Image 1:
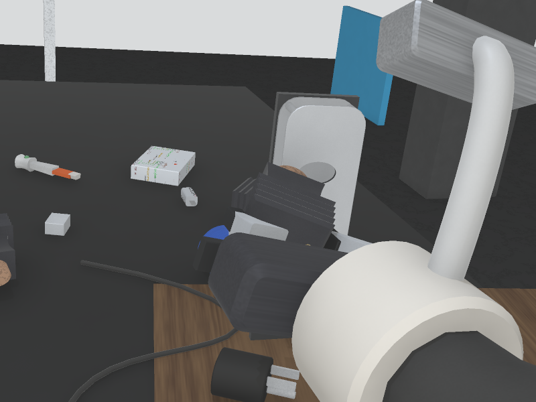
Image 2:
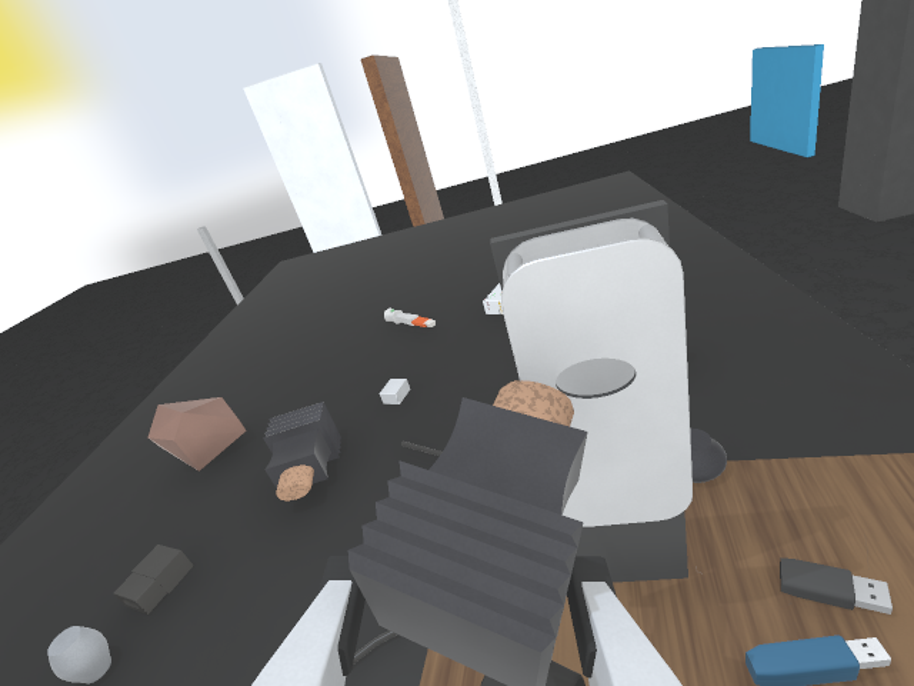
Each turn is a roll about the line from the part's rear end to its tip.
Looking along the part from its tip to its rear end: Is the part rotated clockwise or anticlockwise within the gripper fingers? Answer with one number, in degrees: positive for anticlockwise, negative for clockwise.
-3
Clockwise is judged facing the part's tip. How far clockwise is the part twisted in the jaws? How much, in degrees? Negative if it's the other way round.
+3
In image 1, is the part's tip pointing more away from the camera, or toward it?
away
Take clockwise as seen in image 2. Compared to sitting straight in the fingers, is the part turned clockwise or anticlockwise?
anticlockwise
